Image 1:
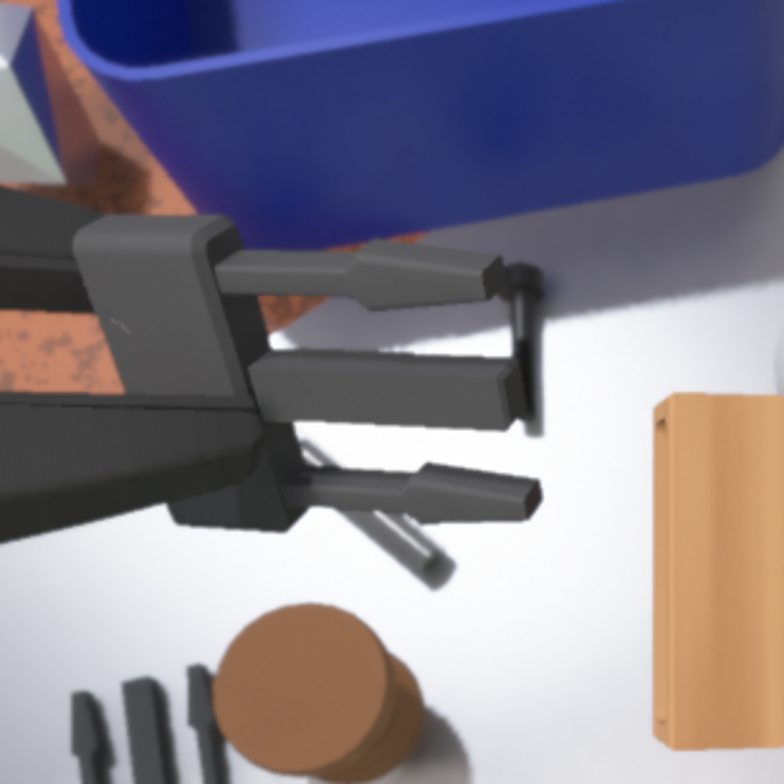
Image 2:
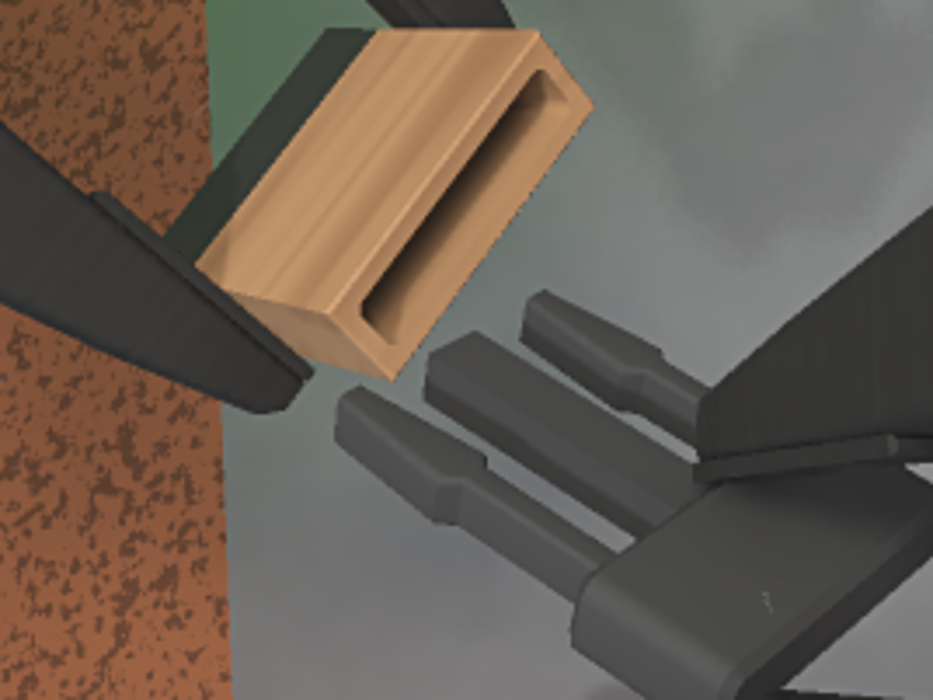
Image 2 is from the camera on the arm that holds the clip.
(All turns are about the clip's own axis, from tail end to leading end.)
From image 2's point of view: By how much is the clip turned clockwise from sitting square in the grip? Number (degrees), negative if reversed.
-30.4
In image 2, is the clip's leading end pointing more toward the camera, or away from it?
Away
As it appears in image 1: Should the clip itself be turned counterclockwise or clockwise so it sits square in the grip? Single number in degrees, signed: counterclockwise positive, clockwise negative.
30.4
